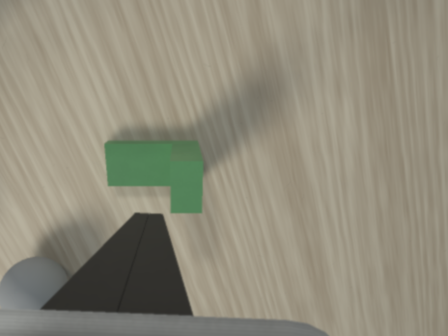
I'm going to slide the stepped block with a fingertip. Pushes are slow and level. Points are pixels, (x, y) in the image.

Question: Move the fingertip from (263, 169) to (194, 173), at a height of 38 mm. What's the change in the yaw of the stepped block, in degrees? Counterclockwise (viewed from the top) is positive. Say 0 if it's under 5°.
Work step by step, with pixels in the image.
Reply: In the image, it goes mostly left.
The center of mass is at (169, 169). Projected to the push's height, it's at (168, 175).
The push's line passes through the center of mass.
Pushing left, through the center of mass, slides it with almost no turn.
Answer: 0
